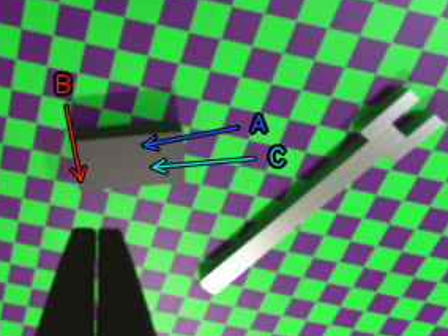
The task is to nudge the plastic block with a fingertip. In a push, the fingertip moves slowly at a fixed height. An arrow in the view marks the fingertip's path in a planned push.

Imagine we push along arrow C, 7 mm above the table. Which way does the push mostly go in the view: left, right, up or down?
left

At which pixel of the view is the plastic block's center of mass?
(128, 155)

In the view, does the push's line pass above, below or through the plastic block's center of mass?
Below it

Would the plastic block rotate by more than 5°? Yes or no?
Yes
